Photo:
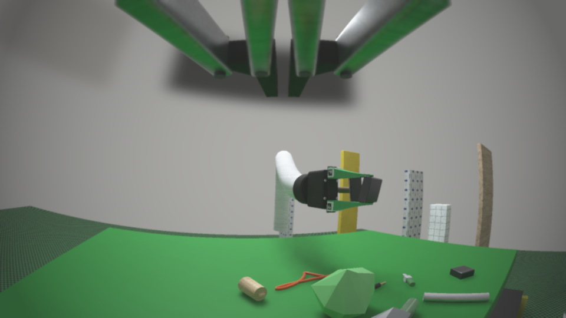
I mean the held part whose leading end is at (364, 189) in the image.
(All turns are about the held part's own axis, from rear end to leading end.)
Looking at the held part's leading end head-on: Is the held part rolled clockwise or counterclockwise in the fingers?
clockwise

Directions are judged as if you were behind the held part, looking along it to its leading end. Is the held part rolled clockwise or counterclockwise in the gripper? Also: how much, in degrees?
15° counterclockwise

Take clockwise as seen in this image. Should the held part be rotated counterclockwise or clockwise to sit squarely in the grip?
counterclockwise
